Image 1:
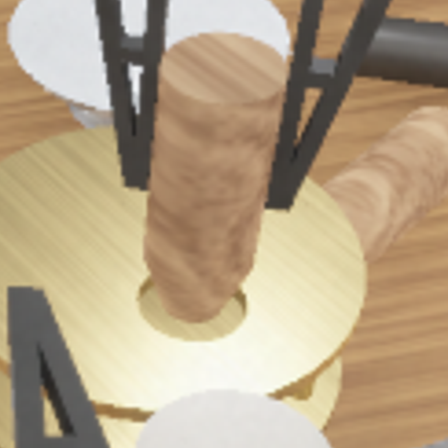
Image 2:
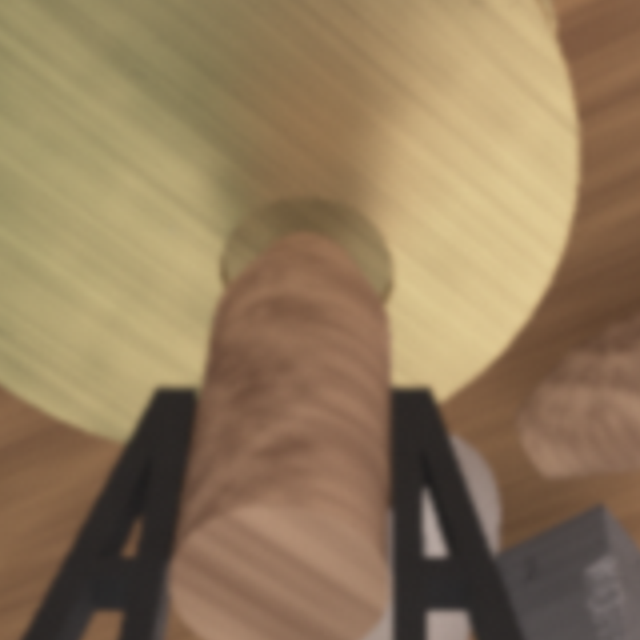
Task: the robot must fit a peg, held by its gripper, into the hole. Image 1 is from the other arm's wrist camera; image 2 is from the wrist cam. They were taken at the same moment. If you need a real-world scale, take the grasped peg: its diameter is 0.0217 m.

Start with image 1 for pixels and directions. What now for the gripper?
It's lined up and straight, so slide it straight in.
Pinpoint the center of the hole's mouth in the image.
(192, 302)
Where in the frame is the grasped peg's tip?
(191, 301)
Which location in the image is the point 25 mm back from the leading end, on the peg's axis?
(204, 207)
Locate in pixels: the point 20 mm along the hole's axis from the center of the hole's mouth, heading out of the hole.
(202, 228)
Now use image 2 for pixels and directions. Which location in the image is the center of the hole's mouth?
(307, 273)
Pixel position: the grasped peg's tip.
(306, 273)
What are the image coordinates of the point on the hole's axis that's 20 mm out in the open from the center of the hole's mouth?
(300, 365)
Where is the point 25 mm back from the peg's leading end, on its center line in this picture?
(296, 391)
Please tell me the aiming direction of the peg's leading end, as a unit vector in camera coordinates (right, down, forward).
[0.00, -0.61, 0.79]
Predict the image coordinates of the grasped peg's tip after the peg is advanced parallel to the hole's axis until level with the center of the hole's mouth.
(306, 273)
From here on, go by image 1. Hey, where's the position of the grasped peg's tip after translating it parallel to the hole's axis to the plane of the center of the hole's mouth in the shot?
(191, 302)
